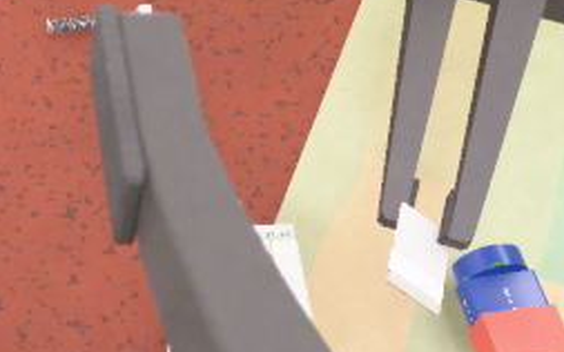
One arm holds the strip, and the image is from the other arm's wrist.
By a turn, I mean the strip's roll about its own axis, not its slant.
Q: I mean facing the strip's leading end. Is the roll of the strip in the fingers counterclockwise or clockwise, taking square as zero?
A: clockwise
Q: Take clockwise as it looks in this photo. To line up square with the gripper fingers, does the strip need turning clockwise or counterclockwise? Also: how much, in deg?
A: counterclockwise, 32°
